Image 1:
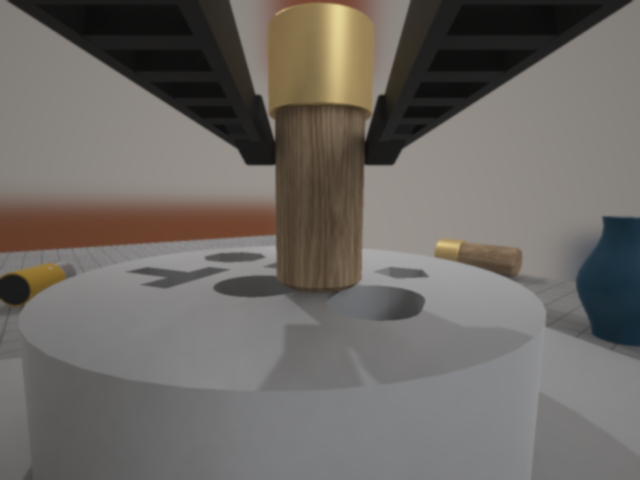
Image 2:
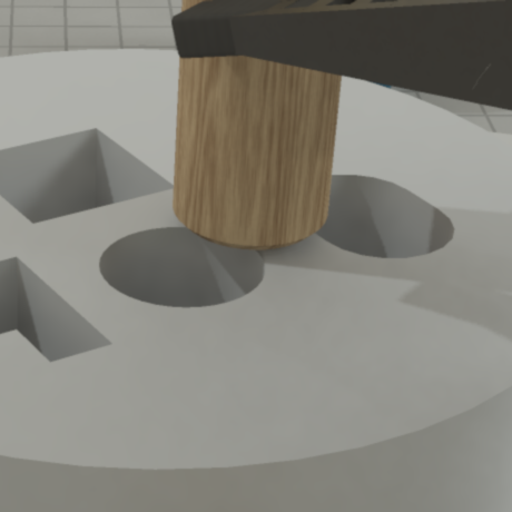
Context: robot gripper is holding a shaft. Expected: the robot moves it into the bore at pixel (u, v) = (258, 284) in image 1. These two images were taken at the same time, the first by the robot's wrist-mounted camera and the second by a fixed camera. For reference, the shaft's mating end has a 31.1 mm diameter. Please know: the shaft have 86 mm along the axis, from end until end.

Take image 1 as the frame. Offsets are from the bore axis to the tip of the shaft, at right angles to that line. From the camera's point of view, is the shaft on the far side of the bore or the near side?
The near side
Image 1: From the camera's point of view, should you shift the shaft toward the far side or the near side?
The far side
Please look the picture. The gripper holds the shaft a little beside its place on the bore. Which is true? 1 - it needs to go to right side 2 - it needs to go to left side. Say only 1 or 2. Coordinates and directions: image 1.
2
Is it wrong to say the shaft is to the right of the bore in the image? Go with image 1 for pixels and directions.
No
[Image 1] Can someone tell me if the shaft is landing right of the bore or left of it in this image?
It's landing right of it.
